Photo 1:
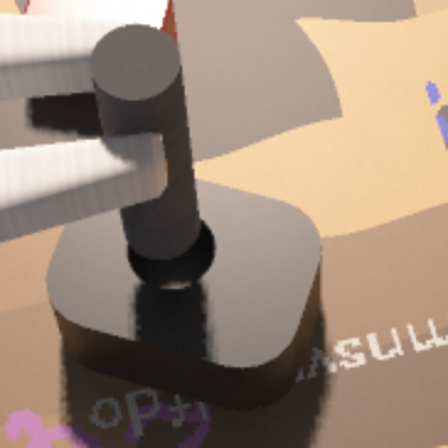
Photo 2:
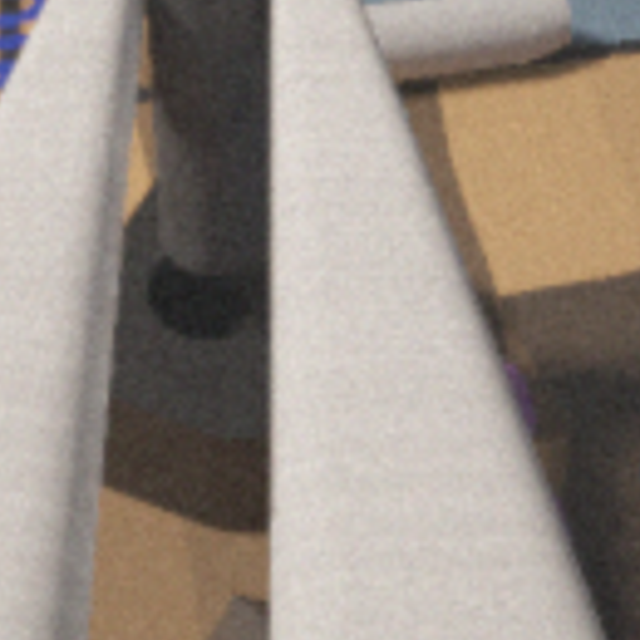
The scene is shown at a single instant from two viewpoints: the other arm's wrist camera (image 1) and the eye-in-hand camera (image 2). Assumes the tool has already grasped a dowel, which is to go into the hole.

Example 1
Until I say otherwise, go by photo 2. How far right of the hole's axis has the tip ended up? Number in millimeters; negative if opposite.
0.9
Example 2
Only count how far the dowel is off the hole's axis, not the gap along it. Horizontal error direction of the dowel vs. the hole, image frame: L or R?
R
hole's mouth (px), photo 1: (171, 249)
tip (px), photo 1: (161, 225)
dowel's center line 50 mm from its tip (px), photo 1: (136, 66)
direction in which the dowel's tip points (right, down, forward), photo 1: [-0.01, 0.48, 0.88]
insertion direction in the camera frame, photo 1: [0.00, 0.48, 0.88]
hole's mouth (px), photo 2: (210, 290)
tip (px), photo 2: (216, 233)
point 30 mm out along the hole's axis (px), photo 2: (203, 109)
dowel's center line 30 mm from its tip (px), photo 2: (210, 35)
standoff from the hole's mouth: 11.2 mm
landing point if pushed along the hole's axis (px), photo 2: (218, 295)
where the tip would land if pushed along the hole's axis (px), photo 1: (166, 254)
